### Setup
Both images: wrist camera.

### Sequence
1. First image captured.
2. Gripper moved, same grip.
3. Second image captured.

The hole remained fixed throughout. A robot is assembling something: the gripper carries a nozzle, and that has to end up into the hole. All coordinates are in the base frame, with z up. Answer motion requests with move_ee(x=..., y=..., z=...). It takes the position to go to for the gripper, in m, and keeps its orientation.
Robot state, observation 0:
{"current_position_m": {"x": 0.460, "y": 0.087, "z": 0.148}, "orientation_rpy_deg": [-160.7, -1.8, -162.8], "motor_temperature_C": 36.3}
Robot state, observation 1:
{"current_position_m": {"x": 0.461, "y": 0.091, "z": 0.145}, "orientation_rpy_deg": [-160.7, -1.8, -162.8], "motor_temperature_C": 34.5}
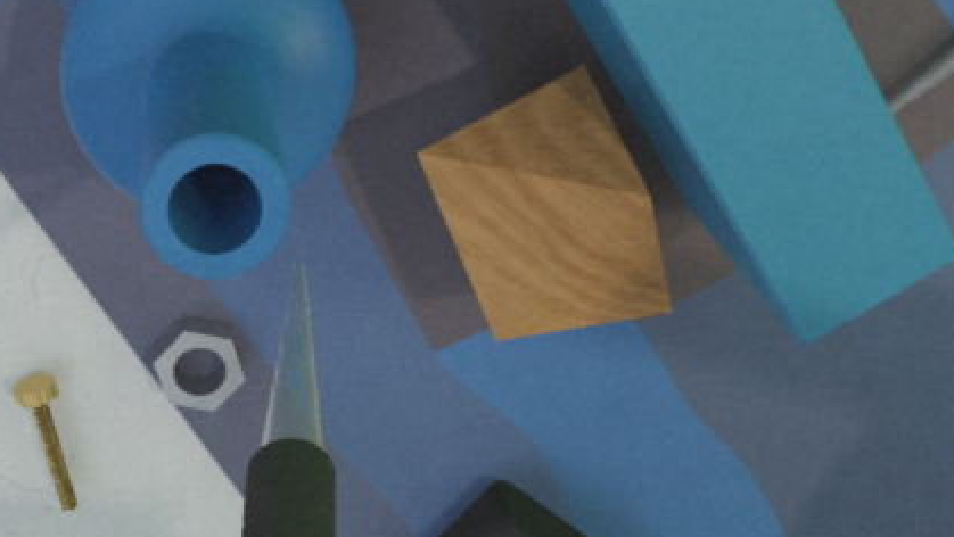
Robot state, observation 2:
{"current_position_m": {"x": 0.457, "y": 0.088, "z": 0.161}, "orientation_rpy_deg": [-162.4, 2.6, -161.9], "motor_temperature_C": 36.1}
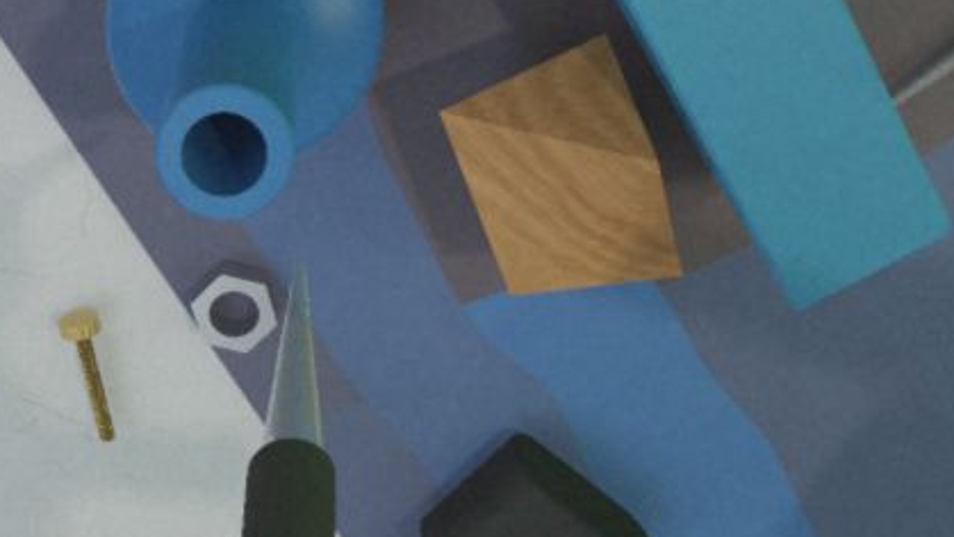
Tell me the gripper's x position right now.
0.457
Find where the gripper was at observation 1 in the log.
{"x": 0.461, "y": 0.091, "z": 0.145}
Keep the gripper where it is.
move_ee(x=0.457, y=0.088, z=0.161)
